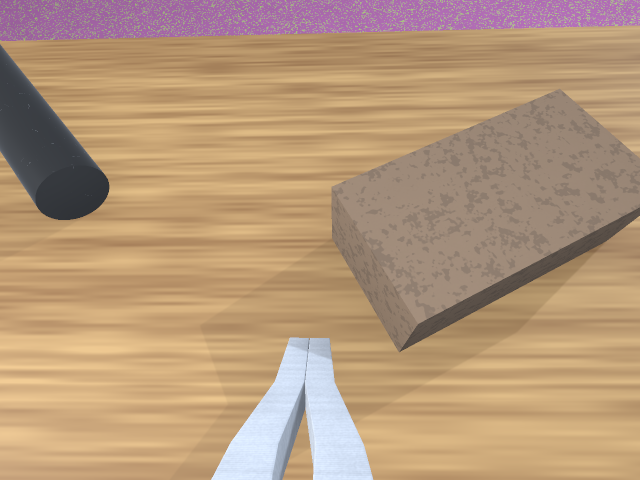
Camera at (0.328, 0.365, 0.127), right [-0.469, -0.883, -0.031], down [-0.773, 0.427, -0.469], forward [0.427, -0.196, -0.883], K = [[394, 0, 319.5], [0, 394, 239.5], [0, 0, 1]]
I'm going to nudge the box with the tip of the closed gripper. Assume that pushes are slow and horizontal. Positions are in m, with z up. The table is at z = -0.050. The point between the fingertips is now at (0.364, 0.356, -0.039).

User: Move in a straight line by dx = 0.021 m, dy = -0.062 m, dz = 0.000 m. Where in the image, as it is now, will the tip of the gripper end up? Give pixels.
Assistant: (406, 246)

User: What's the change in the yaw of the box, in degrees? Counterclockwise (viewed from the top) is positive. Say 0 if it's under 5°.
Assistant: -8

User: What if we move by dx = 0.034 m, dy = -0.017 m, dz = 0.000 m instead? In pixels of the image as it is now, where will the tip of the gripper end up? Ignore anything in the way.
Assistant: (309, 265)

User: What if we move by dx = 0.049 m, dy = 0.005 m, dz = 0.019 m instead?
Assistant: (244, 241)

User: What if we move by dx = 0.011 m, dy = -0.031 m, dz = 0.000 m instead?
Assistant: (360, 293)
